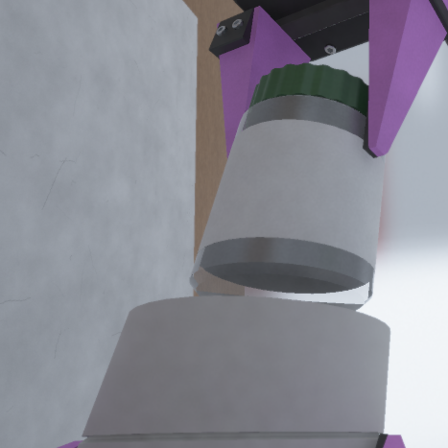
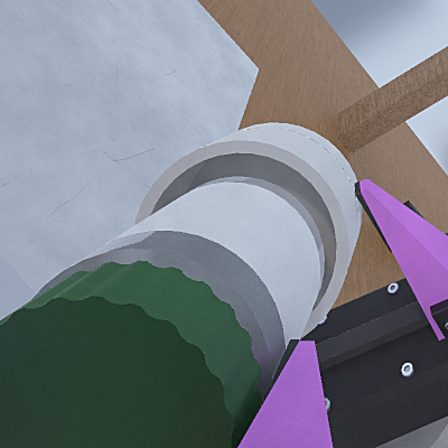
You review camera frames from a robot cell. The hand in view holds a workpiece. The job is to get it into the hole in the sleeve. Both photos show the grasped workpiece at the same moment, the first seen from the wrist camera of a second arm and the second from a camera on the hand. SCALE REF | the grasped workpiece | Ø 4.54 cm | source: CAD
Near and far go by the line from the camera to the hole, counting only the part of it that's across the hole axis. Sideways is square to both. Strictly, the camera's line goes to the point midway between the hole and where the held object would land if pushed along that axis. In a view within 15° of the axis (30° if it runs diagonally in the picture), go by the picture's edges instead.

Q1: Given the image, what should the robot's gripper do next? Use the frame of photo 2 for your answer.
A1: It's lined up and straight, so guide it straight in.
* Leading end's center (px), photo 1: [284, 299]
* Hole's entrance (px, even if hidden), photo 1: [270, 329]
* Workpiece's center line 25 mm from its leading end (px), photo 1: [301, 213]
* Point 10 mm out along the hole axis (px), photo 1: [278, 290]
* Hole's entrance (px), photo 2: [240, 248]
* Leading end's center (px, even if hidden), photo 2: [240, 259]
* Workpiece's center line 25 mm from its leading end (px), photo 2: [201, 306]
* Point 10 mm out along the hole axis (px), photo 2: [227, 263]
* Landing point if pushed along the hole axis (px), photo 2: [249, 248]
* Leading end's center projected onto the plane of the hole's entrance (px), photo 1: [278, 328]
